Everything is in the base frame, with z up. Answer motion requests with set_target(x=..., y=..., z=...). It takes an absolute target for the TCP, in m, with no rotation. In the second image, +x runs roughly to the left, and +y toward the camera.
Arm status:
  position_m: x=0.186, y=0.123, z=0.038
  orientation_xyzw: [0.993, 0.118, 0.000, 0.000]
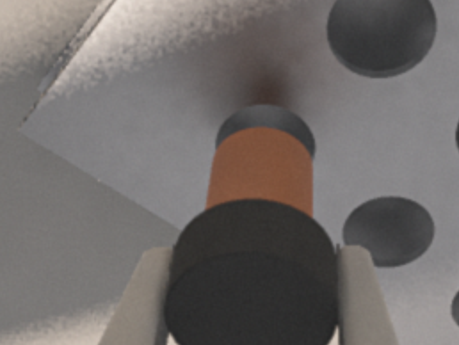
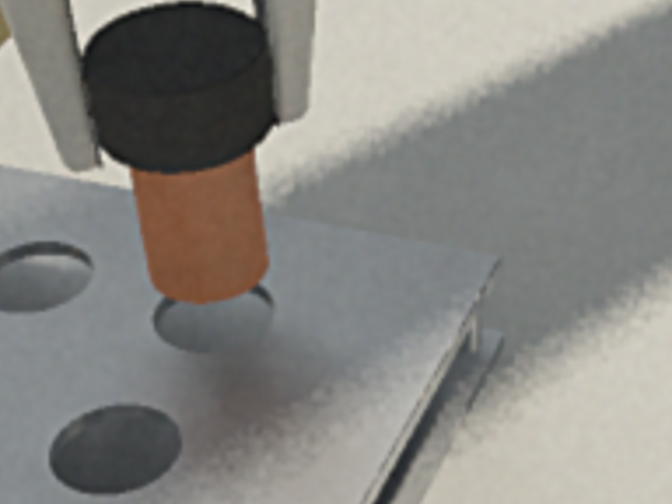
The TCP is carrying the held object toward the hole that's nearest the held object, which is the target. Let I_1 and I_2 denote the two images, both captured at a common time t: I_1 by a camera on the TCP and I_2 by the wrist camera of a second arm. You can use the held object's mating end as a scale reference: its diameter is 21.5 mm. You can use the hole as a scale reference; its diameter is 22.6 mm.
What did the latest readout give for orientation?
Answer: [0.993, 0.118, 0.000, 0.000]
